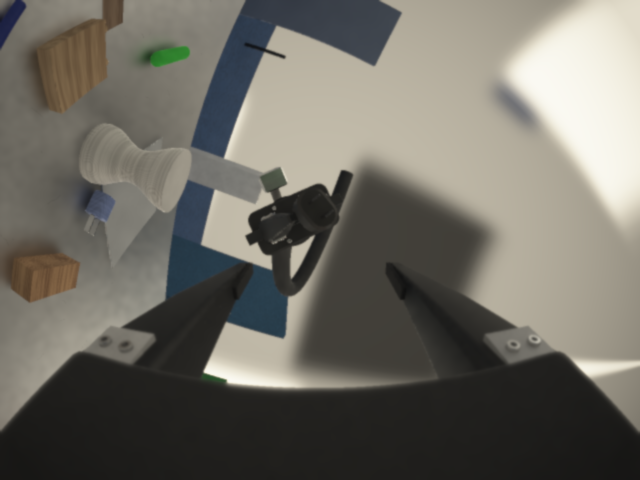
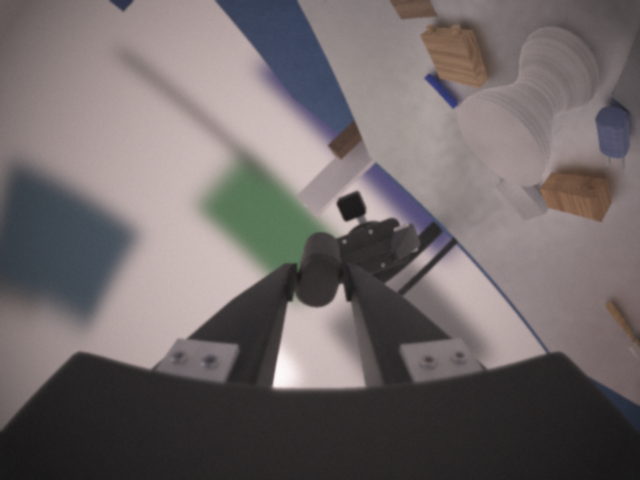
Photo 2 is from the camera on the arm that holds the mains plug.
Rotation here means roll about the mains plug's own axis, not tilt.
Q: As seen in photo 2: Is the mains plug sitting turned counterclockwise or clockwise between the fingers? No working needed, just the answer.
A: Clockwise
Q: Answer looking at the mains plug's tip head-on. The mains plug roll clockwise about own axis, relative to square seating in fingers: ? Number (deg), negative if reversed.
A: -15
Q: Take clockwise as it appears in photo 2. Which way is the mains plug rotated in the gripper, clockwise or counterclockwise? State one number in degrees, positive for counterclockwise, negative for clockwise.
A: -15
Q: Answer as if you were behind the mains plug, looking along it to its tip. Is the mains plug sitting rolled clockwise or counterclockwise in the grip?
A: Clockwise
